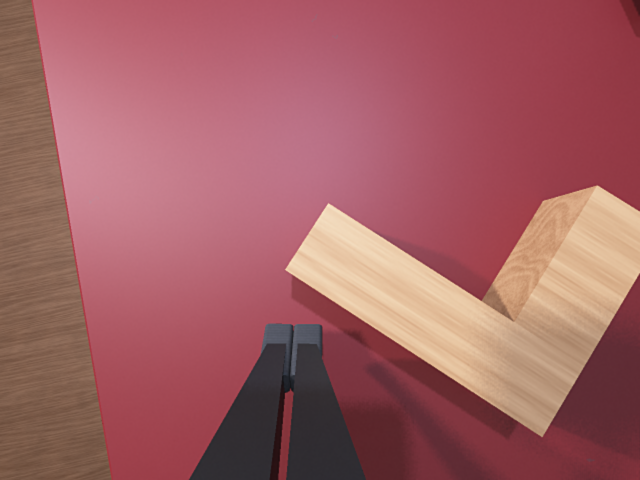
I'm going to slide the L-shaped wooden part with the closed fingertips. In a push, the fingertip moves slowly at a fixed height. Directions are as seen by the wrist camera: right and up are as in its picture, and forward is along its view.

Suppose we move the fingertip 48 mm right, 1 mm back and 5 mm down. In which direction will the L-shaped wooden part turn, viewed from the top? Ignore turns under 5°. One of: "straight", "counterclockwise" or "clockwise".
straight

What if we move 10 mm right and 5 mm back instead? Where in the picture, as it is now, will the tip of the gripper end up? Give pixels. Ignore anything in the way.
(321, 336)

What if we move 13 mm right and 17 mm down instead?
(330, 377)
